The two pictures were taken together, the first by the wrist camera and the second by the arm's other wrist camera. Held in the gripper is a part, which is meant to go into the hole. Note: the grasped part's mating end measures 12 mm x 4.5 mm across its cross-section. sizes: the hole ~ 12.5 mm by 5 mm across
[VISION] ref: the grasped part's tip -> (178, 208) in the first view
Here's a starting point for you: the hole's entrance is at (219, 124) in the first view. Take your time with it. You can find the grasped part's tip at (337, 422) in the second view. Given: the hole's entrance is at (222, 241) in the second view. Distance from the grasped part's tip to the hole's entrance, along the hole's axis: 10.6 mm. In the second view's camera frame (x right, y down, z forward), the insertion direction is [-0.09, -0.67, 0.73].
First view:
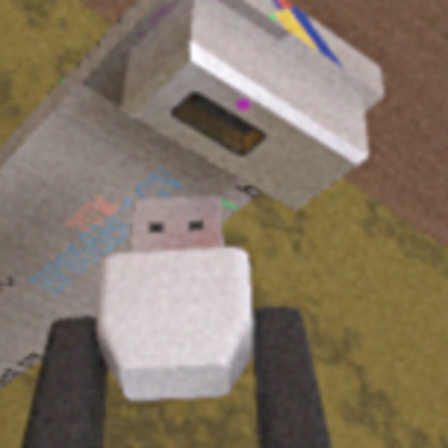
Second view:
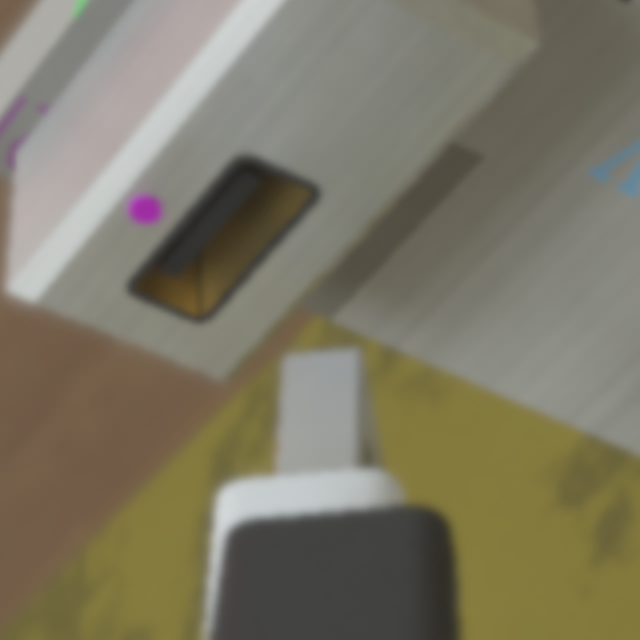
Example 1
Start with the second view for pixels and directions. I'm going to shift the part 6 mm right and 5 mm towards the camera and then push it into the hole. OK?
No. That move goes the wrong way. Tilt the part's back end 4° right and 3° away from the camera, pivoting on its tip. Roll it 43° clockwise, as seen from its back end. Move the part 6 mm left and 5 mm towards the camera. Then slide it straight in.

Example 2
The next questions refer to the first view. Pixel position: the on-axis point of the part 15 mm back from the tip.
(176, 291)

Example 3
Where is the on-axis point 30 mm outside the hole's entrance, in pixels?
(210, 299)

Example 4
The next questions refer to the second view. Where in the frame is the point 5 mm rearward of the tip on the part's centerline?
(335, 486)

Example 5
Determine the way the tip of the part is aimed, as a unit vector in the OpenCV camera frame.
[-0.01, -0.64, 0.77]

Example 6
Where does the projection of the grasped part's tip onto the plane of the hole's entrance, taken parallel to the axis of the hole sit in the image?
(328, 293)

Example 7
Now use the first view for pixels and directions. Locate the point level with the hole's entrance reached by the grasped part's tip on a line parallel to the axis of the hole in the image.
(182, 153)

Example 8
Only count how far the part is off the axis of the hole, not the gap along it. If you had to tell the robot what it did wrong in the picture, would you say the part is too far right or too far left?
I'd say it's too far left.

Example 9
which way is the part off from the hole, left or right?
left

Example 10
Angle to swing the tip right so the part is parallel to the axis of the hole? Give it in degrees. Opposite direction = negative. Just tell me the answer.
3

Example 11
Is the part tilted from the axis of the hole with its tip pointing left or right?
left
